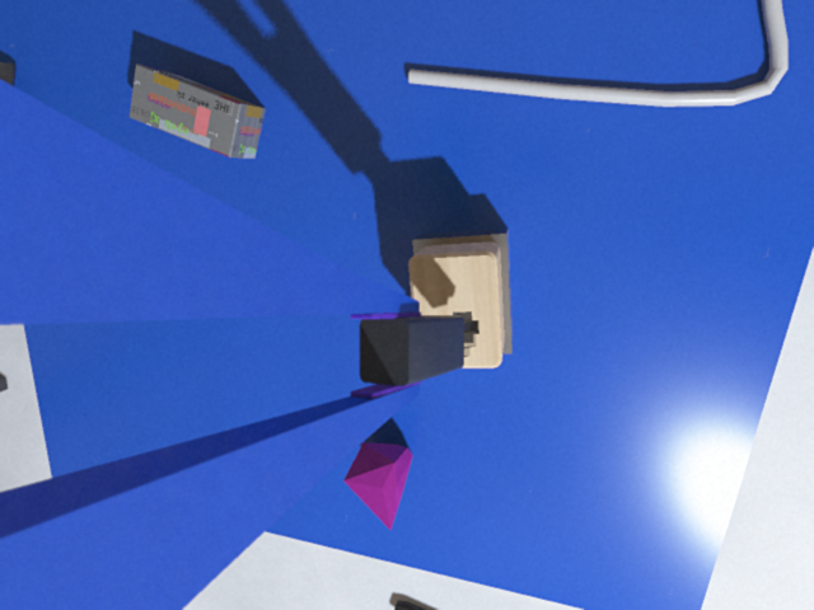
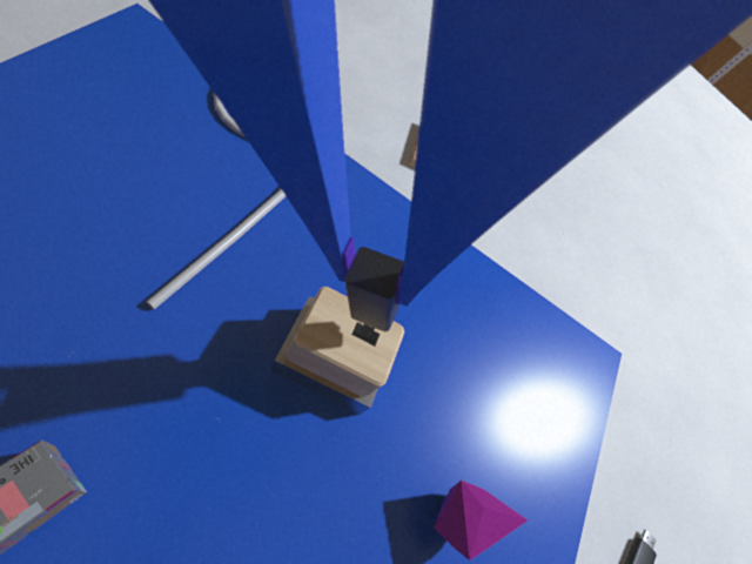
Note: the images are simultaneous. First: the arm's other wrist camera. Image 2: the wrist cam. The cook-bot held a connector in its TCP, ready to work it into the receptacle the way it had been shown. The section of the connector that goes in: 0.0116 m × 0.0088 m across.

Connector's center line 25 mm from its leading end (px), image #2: (375, 301)
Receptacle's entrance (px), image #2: (366, 334)
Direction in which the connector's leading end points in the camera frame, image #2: [0.00, 0.37, 0.93]
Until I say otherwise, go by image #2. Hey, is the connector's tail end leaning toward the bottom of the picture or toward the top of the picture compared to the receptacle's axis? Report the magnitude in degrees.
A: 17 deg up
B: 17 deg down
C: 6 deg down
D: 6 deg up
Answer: C
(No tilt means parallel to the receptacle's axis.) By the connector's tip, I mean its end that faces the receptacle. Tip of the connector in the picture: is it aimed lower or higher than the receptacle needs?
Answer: higher
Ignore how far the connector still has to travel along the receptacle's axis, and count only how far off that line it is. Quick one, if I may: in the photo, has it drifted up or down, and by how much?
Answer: Up, 1.1 mm
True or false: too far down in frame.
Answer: False
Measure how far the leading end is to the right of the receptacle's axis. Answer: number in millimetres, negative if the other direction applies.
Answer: -0.2
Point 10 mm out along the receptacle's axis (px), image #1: (459, 336)
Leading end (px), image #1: (460, 338)
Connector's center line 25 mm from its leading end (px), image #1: (430, 343)
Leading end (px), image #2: (375, 320)
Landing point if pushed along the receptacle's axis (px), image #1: (465, 325)
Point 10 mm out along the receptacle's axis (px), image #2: (373, 326)
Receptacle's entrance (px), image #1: (463, 327)
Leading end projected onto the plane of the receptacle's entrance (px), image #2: (365, 331)
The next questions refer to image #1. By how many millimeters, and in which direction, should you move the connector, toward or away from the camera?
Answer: 0.9 mm away from the camera
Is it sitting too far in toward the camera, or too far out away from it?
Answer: Too far in toward the camera
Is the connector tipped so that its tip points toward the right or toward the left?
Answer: Its tip points toward the right.
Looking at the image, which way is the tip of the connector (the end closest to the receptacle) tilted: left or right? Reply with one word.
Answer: right
